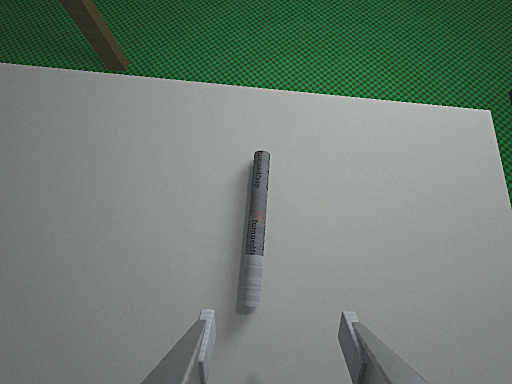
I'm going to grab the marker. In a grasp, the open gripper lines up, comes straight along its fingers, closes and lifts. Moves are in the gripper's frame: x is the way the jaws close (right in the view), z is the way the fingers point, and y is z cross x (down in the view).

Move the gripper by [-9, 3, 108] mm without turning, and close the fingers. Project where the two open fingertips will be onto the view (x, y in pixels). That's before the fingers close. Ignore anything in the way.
[224, 223] and [292, 224]

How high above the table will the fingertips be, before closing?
13 mm

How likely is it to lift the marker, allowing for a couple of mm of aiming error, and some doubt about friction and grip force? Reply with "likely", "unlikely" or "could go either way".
likely
